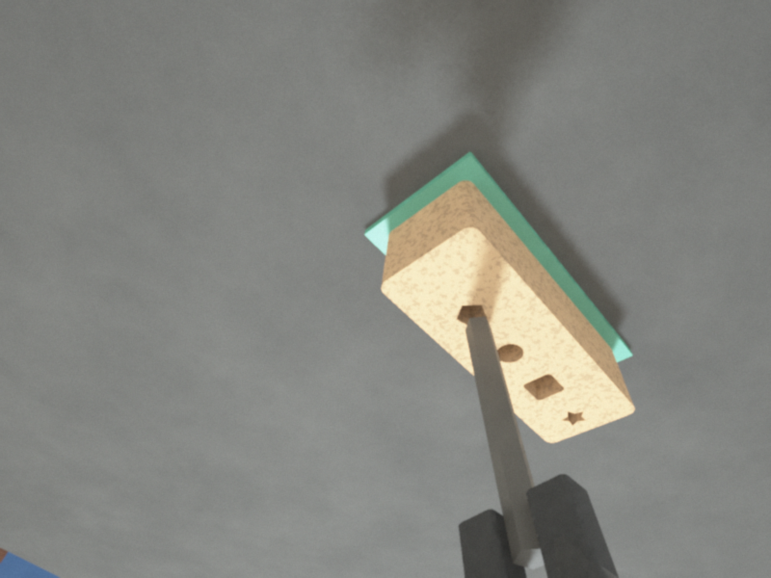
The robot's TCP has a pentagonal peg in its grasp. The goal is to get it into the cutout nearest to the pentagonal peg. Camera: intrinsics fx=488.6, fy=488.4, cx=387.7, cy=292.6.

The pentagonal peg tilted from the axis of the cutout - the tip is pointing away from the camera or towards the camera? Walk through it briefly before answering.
Tip at (477, 325)
50 mm back along its center line: (506, 442)
If it were straight, that would be at (490, 450)
The difference has a component of 6.6 px towards the camera
At about 2.15 px/mm, that's 6.6 / 2.15 = 3.1 mm
Its rear end leans asin(3.1 / 50) = 4° that way, so its tip points away from the camera
Answer: away
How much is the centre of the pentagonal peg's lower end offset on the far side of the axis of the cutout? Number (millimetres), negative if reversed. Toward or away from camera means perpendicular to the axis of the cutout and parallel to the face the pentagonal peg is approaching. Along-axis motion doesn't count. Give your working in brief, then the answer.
Tip at (477, 325), cutout at (471, 315)
Gap along the axis ≈ 2.1 mm
Pushed straight in, it lands at (477, 321)
Its miss has a component of 7.0 px away from the camera
Scale that way ≈ 2.1 px/mm
Offset = 7.0 / 2.1 = 3.3 mm
Answer: 3.3
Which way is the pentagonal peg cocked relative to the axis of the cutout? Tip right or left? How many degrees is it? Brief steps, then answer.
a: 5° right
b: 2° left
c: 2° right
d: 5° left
Tip at (477, 325)
50 mm back along its center line: (506, 442)
If it were straight, that would be at (490, 450)
The difference has a component of 16.6 px right
At about 3.77 px/mm, that's 16.6 / 3.77 = 4.4 mm
Its rear end leans asin(4.4 / 50) = 5° that way, so its tip points left
Answer: d
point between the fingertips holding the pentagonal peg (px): (520, 508)
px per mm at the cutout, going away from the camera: 2.1
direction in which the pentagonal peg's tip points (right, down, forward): [0.00, -0.57, 0.82]
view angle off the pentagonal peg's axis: 40°
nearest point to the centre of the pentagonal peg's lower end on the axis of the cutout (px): (472, 319)
